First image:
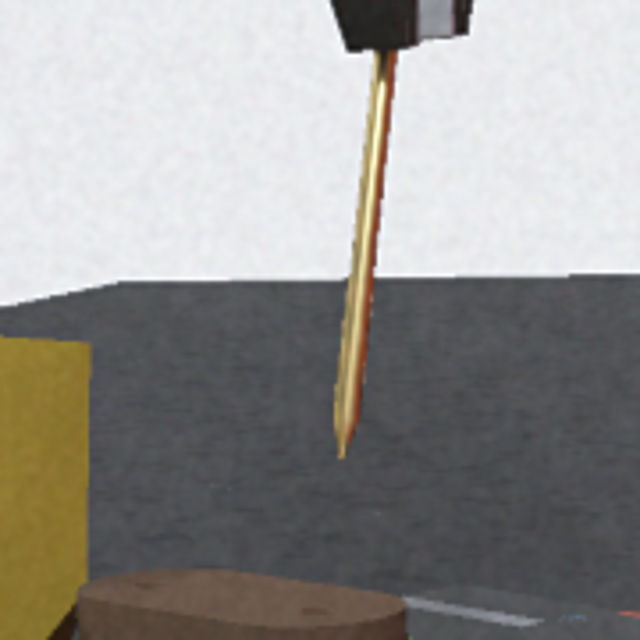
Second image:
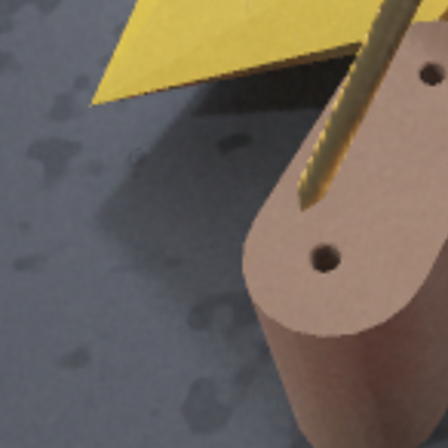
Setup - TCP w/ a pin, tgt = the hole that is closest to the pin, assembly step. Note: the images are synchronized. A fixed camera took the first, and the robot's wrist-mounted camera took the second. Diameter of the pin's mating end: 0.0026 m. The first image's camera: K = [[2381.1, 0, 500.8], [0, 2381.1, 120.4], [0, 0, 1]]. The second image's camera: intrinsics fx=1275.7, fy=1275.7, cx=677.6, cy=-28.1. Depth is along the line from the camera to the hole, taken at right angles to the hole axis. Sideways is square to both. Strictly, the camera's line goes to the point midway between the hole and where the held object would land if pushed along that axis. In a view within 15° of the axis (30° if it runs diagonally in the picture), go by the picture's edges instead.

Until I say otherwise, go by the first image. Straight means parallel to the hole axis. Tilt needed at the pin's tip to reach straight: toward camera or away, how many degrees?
Away, 19°
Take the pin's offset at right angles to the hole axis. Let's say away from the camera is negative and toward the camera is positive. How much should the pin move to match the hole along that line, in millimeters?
-1.1 mm
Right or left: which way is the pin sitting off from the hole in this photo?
right
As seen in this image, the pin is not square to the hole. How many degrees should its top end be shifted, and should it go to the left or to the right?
8 degrees, to the left
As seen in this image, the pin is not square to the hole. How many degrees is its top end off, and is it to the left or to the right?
8 degrees, to the right
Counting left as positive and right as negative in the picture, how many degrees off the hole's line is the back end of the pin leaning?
-8°
